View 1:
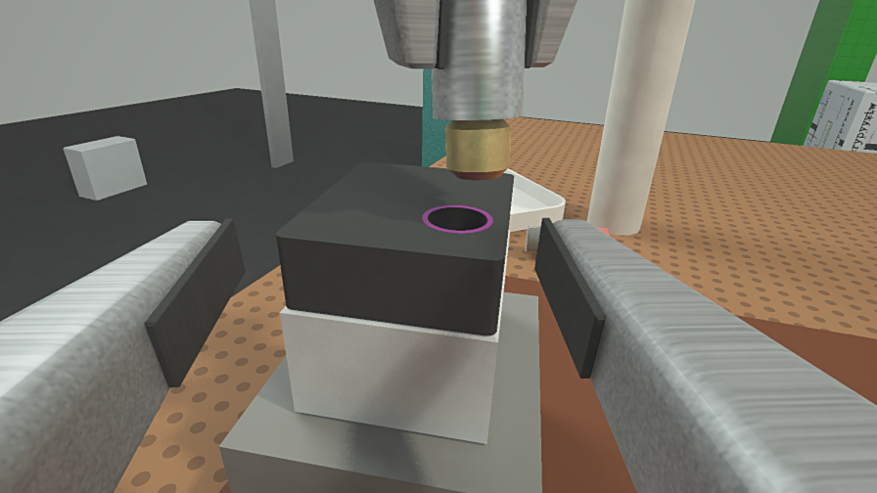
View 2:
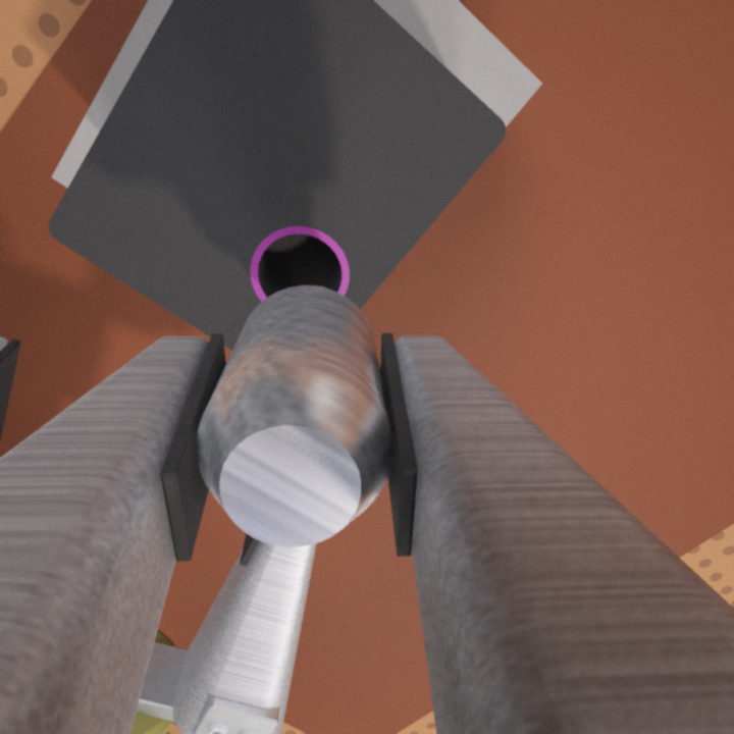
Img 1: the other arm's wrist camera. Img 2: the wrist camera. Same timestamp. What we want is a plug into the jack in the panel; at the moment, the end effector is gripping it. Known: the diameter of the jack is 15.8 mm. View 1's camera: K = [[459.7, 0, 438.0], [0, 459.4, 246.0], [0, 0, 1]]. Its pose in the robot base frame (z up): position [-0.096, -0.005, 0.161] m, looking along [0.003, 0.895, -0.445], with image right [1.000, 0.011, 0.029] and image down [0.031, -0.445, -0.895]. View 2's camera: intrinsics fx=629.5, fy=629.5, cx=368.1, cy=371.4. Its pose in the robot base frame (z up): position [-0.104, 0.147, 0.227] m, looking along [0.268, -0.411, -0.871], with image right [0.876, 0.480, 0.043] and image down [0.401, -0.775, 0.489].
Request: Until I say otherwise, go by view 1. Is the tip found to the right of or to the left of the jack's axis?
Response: right
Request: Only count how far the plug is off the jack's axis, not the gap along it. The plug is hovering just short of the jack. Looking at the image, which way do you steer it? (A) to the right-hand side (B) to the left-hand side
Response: B
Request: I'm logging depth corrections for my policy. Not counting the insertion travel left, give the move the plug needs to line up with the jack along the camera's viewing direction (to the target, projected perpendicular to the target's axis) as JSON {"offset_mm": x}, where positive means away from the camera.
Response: {"offset_mm": 2.5}
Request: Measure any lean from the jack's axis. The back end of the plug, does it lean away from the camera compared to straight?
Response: Yes
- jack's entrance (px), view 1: (457, 218)
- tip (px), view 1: (478, 175)
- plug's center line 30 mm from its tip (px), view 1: (477, 42)
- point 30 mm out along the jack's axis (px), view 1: (463, 99)
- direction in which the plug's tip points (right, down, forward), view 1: [0.03, 0.94, 0.33]
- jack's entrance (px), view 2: (300, 274)
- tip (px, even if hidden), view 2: (311, 324)
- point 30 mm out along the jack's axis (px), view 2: (289, 347)
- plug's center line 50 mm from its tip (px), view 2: (292, 472)
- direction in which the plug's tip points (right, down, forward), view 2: [-0.05, -0.37, 0.93]
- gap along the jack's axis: 12.6 mm
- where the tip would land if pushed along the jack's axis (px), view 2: (314, 297)
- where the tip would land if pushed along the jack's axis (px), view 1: (474, 223)
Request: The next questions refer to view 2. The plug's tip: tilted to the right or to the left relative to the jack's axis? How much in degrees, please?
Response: right, 1°
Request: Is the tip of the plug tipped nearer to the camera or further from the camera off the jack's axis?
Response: further
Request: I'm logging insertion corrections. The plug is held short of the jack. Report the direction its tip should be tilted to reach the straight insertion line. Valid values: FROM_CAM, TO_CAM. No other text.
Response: TO_CAM
